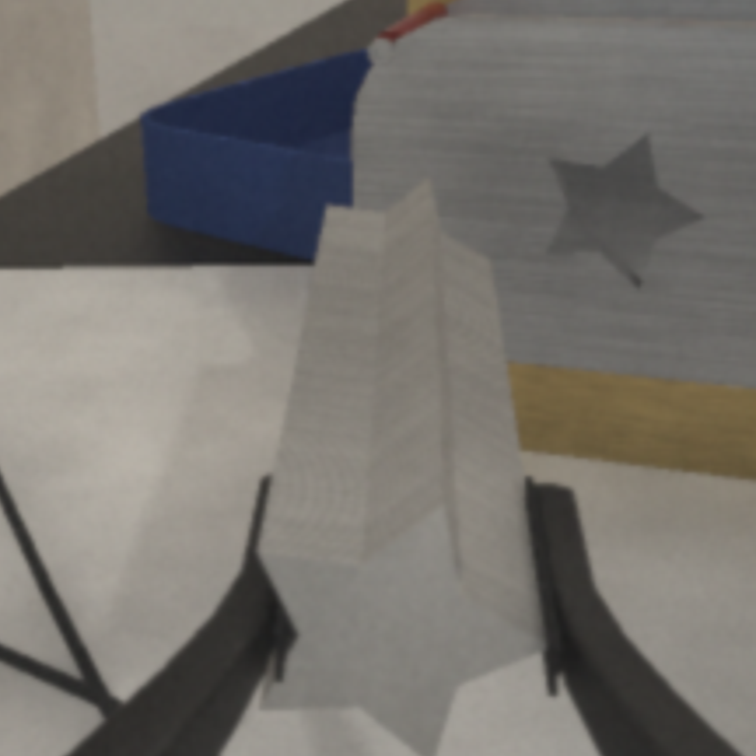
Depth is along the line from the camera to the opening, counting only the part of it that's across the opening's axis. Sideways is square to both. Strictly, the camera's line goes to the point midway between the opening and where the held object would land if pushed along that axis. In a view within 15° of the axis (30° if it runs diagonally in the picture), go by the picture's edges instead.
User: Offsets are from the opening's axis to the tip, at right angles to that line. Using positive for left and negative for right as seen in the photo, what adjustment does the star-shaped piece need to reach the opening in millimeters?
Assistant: -24.2 mm
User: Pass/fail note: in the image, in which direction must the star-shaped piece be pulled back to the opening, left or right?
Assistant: Right
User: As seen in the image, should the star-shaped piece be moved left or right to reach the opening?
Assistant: Right
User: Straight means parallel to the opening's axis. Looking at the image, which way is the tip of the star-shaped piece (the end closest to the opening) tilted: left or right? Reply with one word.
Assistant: left
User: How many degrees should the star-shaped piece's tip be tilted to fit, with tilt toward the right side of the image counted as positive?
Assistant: 13°
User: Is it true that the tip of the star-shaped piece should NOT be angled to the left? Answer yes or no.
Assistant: yes
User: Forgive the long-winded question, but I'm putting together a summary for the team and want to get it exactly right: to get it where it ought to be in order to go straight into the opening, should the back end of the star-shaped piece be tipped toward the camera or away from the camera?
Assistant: Away
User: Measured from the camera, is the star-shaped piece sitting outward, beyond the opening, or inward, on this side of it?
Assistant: Outward
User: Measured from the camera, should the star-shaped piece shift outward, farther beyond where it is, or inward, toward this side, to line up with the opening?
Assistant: Inward
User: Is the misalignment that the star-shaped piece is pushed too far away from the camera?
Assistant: Yes
